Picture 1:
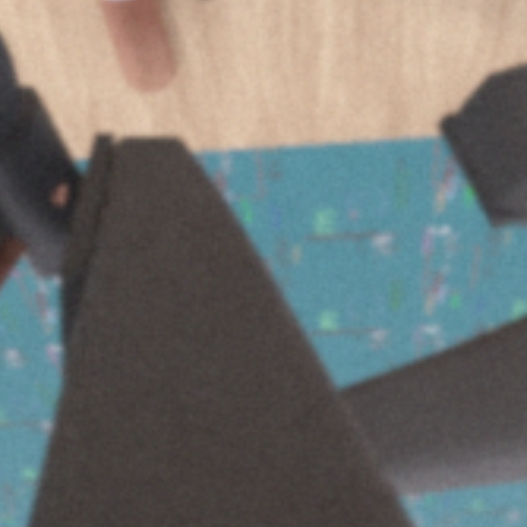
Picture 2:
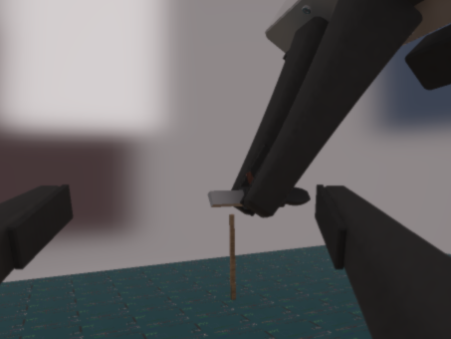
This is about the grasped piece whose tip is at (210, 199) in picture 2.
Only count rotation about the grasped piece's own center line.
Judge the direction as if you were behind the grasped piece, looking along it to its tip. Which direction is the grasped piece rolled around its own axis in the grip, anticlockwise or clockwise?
Clockwise

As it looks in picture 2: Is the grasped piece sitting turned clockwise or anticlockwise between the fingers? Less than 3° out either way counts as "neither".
Anticlockwise

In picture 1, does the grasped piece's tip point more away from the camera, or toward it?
Away
